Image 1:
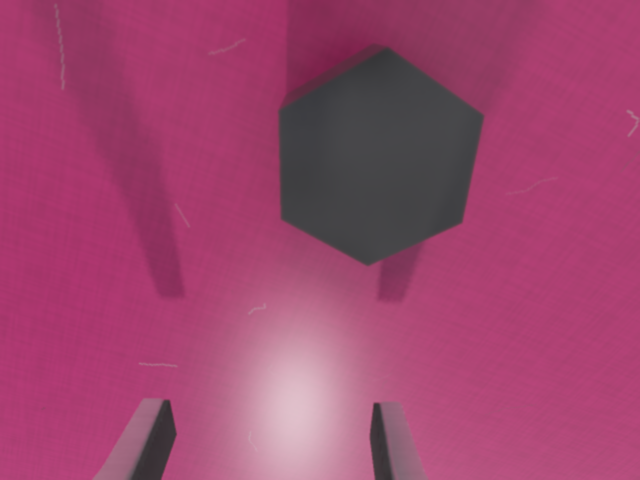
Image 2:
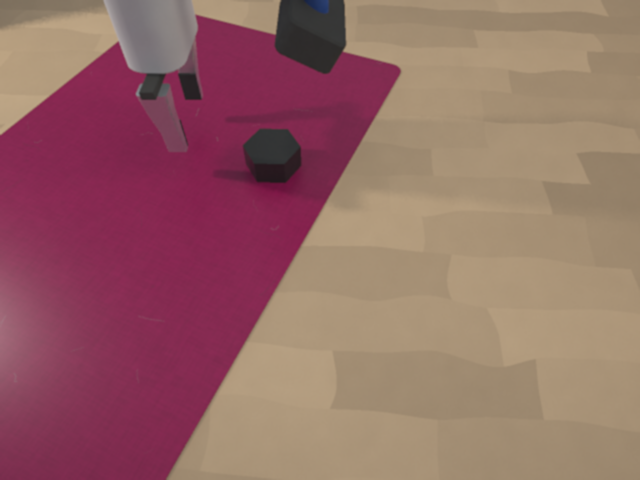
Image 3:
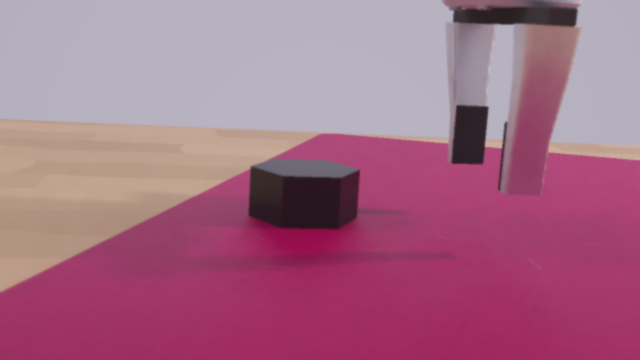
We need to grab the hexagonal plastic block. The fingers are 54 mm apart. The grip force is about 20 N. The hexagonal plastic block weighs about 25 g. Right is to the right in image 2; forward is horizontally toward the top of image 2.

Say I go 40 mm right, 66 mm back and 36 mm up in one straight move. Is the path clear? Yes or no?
Yes
